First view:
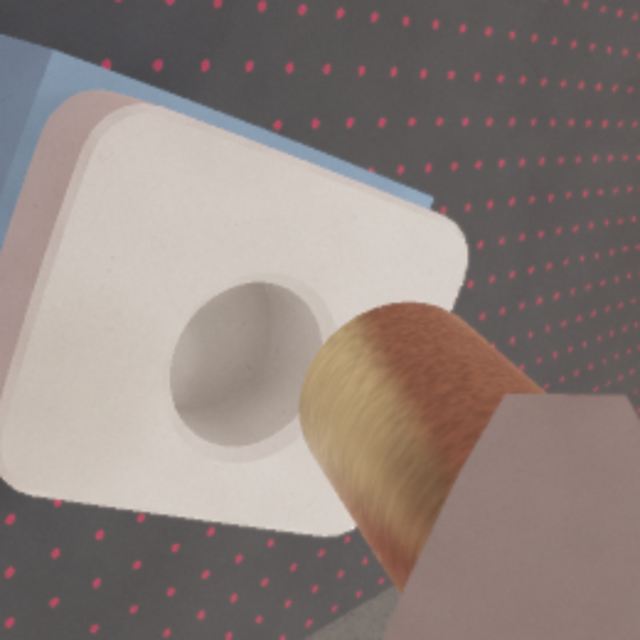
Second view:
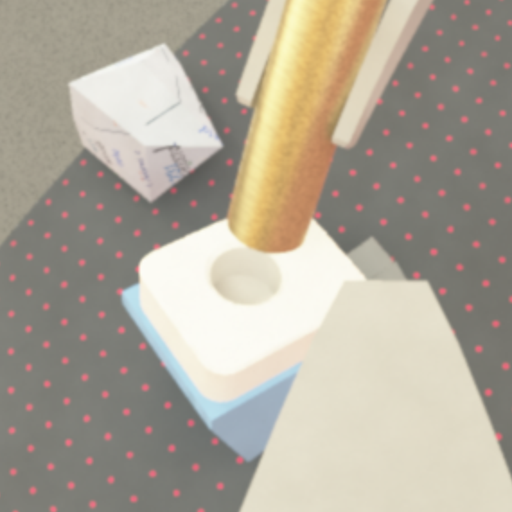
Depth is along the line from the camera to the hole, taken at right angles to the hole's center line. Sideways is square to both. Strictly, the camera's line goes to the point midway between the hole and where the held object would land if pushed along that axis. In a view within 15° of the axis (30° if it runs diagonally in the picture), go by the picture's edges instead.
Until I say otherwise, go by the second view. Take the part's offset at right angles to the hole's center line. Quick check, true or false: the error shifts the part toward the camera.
True
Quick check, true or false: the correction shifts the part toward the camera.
False
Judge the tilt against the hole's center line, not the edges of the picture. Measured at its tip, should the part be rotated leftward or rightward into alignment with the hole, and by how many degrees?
Rightward, 5°
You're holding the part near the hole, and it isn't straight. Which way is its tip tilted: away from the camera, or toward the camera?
toward
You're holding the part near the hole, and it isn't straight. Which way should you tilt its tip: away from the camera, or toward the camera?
away
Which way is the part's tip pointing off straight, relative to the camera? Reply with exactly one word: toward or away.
toward
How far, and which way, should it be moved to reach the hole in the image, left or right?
4.2 mm left
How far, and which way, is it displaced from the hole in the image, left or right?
4.2 mm right
